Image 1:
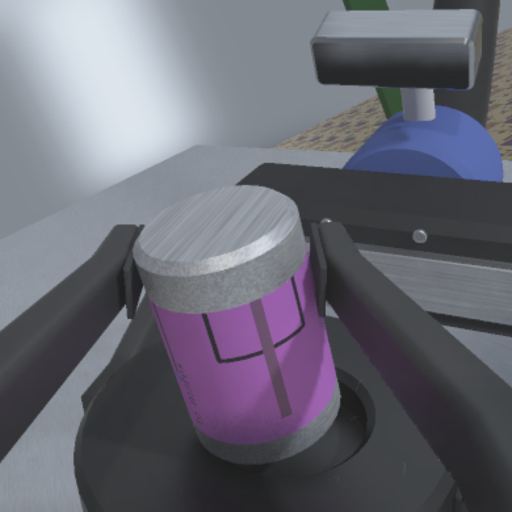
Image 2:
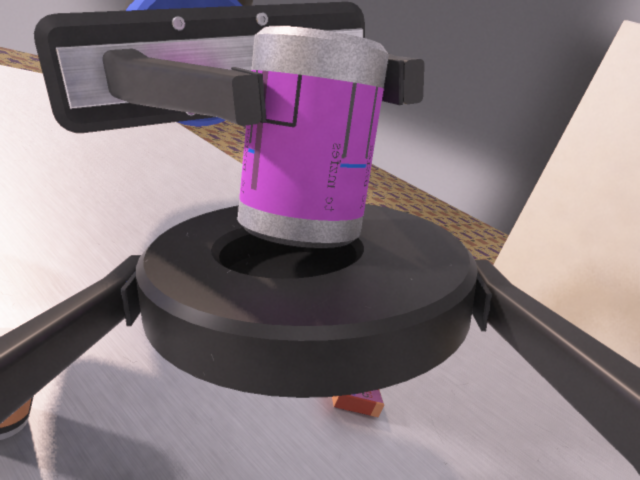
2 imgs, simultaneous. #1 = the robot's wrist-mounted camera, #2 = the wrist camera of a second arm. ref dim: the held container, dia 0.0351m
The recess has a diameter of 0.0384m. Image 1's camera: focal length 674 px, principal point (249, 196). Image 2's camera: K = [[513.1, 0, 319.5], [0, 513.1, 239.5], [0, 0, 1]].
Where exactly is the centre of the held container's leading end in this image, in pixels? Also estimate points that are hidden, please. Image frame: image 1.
(268, 411)
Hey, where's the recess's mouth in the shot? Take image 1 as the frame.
(286, 411)
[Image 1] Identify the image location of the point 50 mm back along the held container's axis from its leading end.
(215, 229)
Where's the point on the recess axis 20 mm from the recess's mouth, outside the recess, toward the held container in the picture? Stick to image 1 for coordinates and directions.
(282, 341)
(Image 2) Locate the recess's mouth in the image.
(288, 245)
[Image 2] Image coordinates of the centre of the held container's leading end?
(298, 231)
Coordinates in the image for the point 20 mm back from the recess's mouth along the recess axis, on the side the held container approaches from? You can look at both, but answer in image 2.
(287, 176)
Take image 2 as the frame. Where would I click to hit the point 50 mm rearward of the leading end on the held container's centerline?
(321, 47)
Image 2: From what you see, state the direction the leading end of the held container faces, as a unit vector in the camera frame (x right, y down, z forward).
[-0.13, 0.96, 0.26]
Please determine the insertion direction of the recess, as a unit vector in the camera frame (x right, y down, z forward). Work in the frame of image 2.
[-0.01, 0.93, 0.36]
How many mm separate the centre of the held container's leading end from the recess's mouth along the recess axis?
3 mm
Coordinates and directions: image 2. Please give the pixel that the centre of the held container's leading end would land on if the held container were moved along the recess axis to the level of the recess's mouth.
(298, 240)
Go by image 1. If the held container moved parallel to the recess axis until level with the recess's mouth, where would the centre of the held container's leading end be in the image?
(269, 420)
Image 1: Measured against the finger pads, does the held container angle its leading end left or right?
Right
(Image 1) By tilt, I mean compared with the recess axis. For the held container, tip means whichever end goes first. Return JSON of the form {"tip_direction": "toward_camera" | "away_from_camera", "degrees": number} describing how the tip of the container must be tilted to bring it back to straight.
{"tip_direction": "toward_camera", "degrees": 3}
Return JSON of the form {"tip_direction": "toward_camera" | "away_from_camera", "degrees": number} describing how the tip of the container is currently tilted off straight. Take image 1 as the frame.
{"tip_direction": "away_from_camera", "degrees": 3}
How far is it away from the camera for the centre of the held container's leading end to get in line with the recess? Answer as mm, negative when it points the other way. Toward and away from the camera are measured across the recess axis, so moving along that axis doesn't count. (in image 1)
3
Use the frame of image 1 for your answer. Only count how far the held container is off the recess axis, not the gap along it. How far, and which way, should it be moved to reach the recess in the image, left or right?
4 mm right
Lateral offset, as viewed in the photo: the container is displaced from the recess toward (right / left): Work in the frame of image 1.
Left
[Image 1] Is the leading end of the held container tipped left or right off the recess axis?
Right
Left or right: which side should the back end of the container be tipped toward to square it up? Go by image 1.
Right
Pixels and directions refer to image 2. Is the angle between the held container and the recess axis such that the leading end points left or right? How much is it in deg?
Left, 7°
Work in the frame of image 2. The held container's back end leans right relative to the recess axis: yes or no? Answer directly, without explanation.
Yes
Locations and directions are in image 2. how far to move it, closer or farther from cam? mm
closer, 4 mm
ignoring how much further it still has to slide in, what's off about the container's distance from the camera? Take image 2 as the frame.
it's too far
